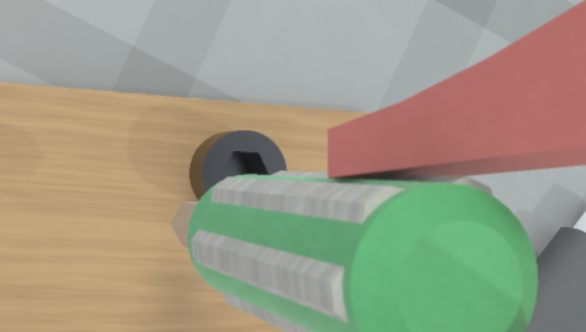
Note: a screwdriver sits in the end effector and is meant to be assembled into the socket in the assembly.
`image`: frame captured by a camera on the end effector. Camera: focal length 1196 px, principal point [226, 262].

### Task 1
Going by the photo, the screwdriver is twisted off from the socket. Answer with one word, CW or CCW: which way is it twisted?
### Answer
CCW
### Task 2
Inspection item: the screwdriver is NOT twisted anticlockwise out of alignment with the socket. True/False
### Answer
False
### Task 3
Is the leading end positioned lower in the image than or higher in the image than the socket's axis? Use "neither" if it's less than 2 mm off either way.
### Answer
Lower
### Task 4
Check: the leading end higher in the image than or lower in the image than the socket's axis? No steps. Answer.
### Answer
Lower
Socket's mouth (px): [244, 174]
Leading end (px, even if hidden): [194, 223]
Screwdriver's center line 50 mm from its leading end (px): [278, 244]
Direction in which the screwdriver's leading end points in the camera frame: [-0.24, -0.08, 0.97]
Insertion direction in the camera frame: [-0.24, -0.08, 0.97]
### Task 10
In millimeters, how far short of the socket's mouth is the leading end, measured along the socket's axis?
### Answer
Can't tell exactly when looking along the axis: probably 1 to 23 mm. A side view would settle it.
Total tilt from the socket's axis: 0°
